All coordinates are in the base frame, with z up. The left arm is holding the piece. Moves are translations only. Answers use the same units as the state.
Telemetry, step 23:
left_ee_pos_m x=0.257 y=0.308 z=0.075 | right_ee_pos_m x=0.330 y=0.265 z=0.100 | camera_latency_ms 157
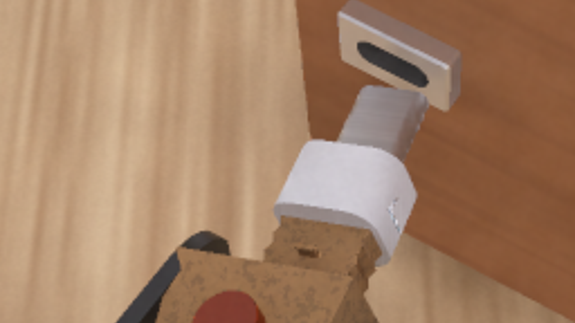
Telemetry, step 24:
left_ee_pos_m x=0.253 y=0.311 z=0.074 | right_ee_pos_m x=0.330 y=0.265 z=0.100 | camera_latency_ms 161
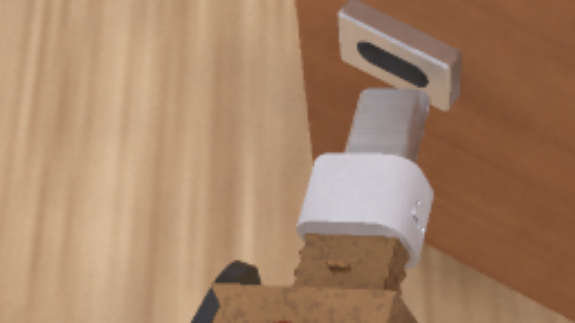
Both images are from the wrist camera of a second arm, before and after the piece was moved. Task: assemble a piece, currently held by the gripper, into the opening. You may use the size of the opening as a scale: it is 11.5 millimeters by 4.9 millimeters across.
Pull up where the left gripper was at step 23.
x=0.257 y=0.308 z=0.075
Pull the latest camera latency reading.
161 ms
